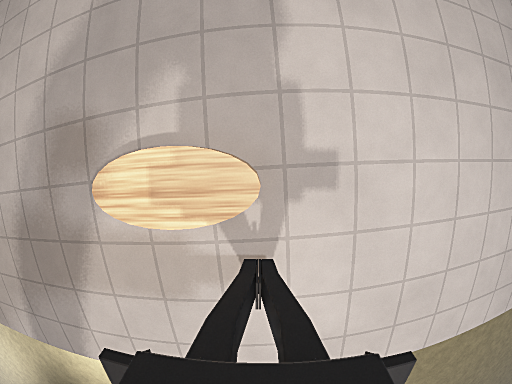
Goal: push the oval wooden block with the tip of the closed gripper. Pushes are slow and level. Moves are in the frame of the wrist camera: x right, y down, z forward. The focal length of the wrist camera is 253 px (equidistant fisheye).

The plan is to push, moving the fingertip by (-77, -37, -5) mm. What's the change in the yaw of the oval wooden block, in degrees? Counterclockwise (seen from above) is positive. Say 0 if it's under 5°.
-16

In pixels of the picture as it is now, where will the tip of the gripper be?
(139, 212)

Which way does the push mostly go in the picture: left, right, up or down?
left

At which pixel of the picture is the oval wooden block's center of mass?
(169, 187)

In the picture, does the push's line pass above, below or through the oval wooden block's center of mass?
Below it

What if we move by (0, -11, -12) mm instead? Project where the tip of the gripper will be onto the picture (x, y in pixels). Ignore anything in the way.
(258, 259)

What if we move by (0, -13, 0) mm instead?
(258, 252)

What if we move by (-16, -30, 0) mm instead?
(232, 225)

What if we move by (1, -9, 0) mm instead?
(260, 257)

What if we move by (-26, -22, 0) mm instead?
(218, 237)
